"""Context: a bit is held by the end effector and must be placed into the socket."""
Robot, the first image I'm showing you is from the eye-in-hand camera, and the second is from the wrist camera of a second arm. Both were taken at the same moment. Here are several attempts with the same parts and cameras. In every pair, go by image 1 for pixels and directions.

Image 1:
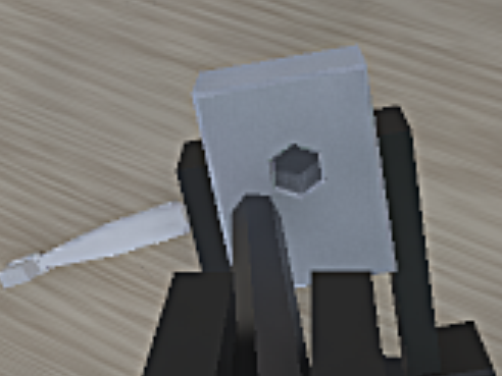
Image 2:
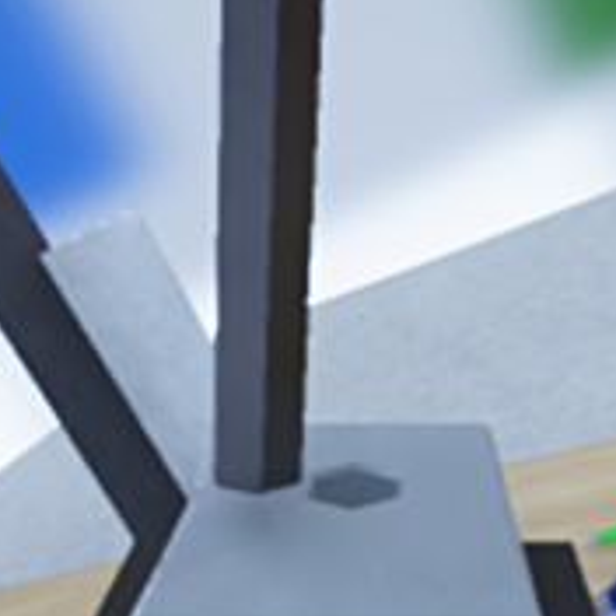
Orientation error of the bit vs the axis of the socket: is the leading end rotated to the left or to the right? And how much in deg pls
3 degrees left
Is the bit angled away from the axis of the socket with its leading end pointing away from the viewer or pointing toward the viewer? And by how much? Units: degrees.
5 degrees away

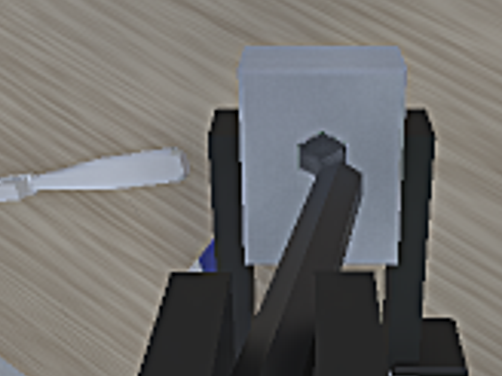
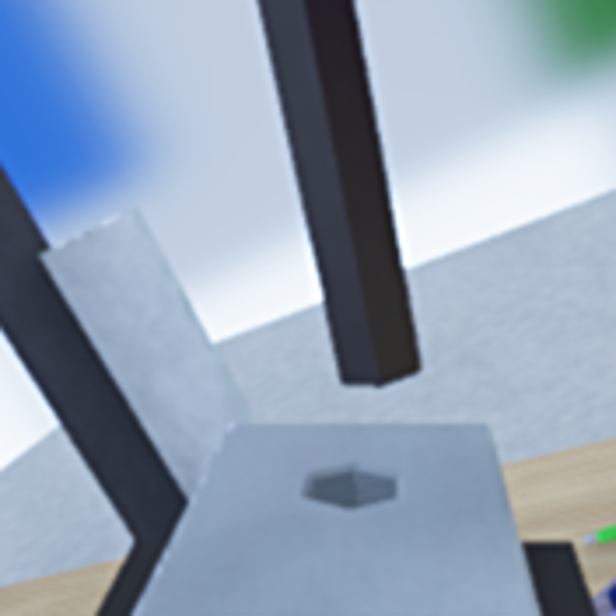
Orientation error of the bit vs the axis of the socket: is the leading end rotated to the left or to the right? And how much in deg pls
10 degrees right
